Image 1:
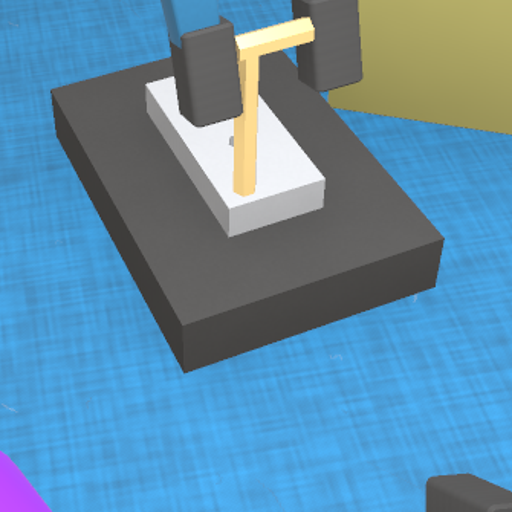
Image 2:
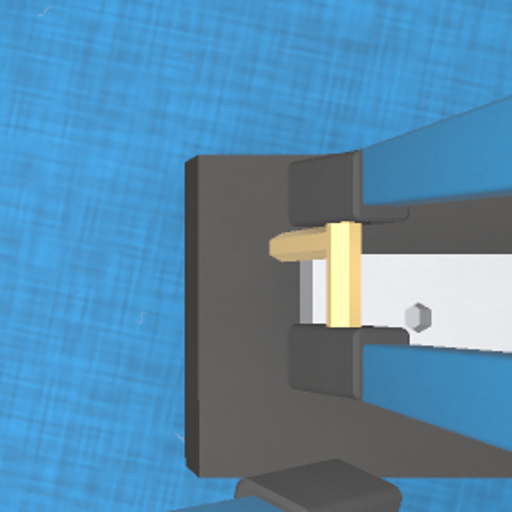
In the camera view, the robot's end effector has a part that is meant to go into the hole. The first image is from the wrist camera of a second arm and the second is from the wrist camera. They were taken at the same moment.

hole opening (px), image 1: (239, 141)
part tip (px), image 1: (244, 189)
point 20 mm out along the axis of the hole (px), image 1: (241, 58)
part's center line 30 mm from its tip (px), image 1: (247, 46)
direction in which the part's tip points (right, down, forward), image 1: [0.05, 0.74, 0.67]
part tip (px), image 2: (281, 247)
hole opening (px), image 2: (418, 317)
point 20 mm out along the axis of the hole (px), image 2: (470, 322)
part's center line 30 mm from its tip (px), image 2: (343, 240)
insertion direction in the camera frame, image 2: [0.01, 0.00, 1.00]
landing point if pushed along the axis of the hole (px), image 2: (263, 249)
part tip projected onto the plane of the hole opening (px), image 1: (243, 236)
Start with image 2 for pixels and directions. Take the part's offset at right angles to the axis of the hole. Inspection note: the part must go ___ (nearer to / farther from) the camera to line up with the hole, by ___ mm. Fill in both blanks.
Farther from, 24 mm
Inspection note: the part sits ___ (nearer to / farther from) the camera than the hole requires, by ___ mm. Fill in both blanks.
Nearer to, 24 mm
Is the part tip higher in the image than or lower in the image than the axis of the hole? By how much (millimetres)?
higher, 11 mm
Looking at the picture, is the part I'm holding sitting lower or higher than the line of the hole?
higher
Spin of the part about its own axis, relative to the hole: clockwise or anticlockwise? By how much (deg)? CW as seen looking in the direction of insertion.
clockwise, 0.1°
